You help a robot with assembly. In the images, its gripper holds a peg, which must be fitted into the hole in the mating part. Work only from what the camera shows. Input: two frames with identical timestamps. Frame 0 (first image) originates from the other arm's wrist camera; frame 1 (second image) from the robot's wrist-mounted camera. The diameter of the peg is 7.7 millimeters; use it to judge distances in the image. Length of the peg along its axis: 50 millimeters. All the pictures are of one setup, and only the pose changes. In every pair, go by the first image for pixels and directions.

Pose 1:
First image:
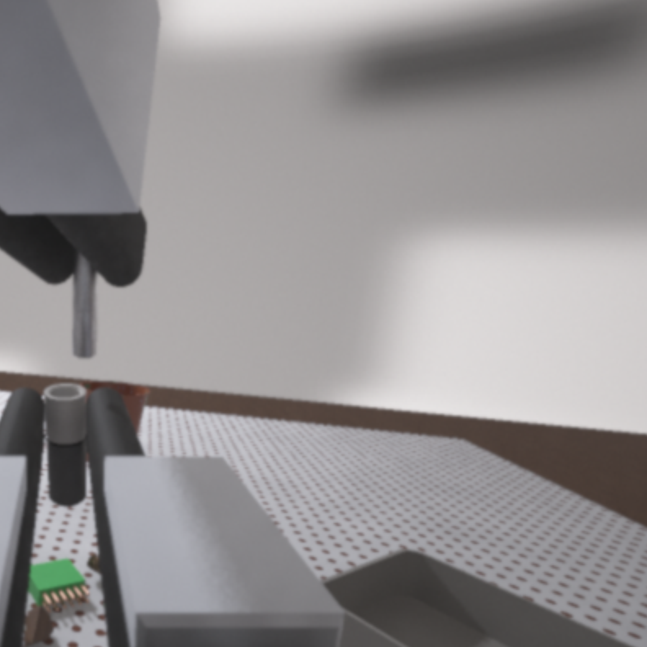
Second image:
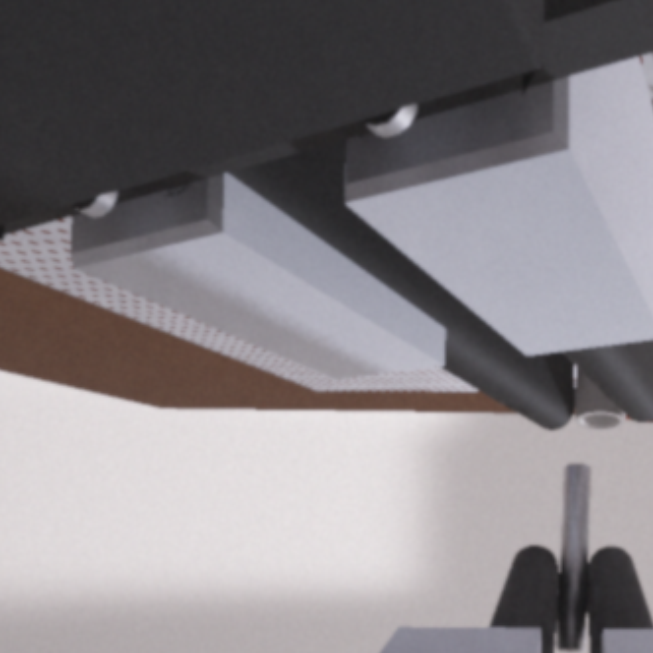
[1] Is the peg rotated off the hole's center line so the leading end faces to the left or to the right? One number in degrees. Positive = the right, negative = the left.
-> -1

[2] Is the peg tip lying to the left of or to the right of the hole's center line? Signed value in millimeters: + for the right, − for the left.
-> 6.4
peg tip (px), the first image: [84, 355]
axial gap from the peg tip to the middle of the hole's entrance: 12.1 mm

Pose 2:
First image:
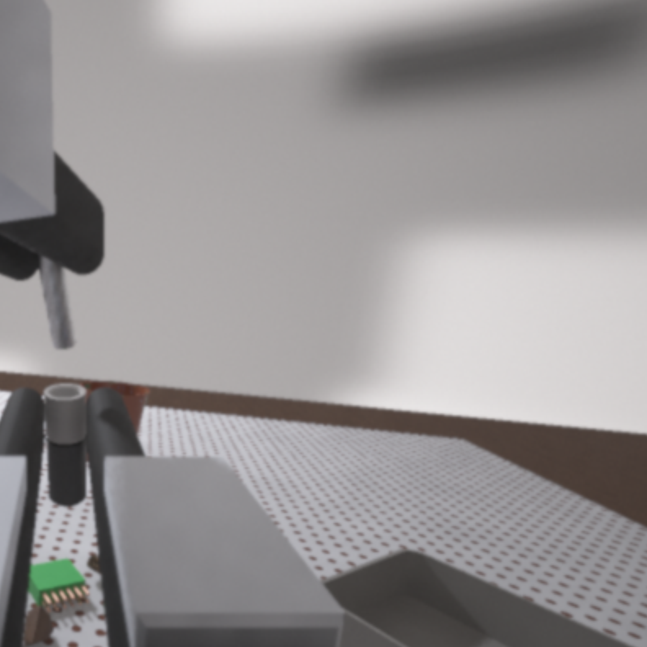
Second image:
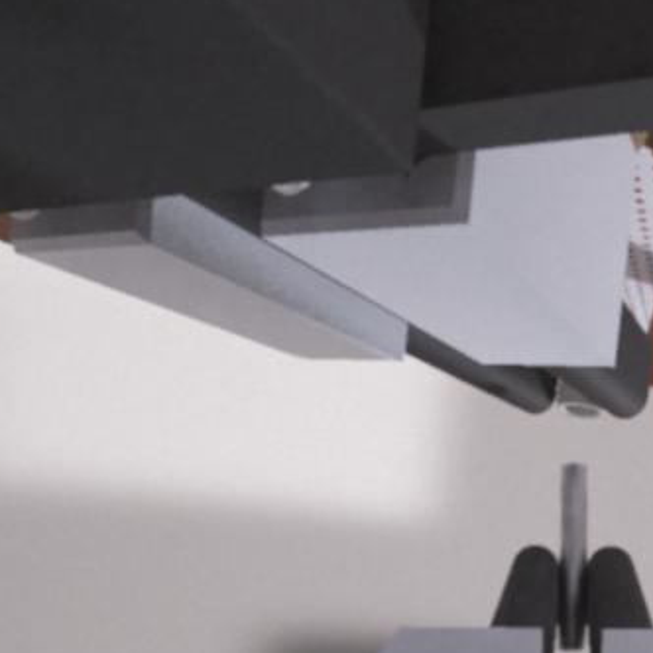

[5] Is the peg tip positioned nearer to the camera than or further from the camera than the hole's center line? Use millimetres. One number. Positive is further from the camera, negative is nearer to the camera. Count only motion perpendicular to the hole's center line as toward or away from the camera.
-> 1.8

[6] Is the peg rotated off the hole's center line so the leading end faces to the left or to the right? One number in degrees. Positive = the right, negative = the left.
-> 8

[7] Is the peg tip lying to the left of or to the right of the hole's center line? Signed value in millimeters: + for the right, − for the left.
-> 0.4
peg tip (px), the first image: [65, 346]
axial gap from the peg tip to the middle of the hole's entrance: 14.8 mm
